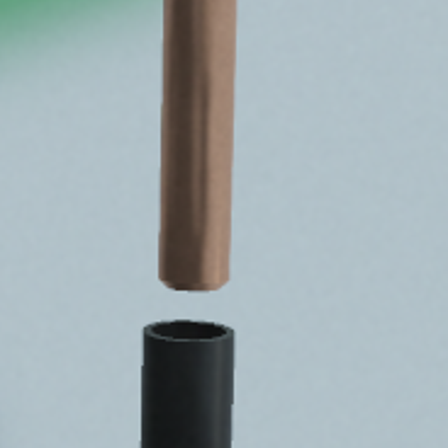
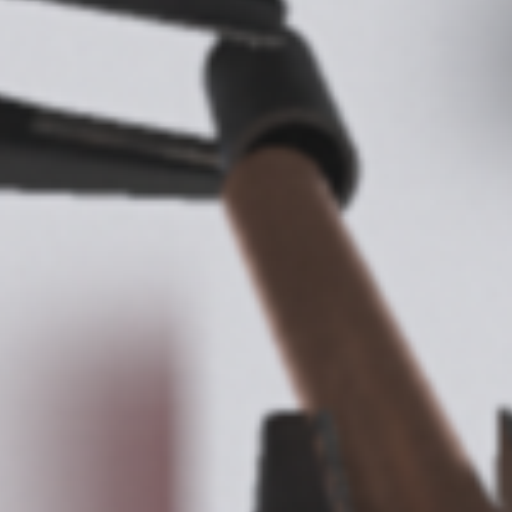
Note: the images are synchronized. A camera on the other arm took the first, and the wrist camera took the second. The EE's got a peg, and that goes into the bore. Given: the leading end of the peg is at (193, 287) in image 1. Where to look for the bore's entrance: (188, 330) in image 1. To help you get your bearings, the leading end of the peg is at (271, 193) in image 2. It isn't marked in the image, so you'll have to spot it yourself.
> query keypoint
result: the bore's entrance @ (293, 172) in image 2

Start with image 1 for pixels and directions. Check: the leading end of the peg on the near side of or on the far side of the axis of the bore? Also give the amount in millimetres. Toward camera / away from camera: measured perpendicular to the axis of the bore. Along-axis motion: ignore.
3.0 mm to the near side
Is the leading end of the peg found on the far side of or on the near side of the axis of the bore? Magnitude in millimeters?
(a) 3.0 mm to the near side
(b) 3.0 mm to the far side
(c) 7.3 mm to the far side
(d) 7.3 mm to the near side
a
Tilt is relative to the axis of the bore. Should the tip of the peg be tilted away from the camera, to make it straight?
Yes
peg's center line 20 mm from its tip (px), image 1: (196, 145)
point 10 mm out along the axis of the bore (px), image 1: (190, 263)
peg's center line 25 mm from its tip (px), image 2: (320, 300)
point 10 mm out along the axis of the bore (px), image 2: (305, 208)
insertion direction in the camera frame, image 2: [-0.05, -0.26, 0.97]
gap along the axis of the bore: 6.9 mm
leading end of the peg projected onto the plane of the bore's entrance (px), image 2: (263, 169)
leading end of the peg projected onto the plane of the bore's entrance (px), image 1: (192, 335)
